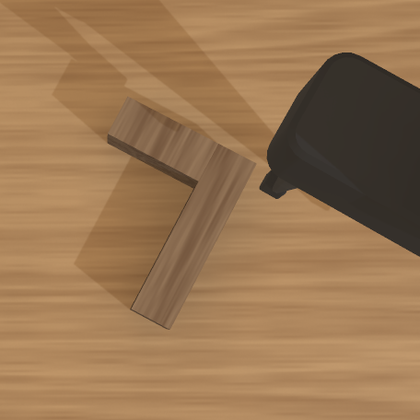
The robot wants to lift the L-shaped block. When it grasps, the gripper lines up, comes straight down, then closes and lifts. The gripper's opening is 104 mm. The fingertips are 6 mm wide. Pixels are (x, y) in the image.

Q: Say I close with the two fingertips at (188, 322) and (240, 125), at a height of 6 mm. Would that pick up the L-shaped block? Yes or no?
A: No
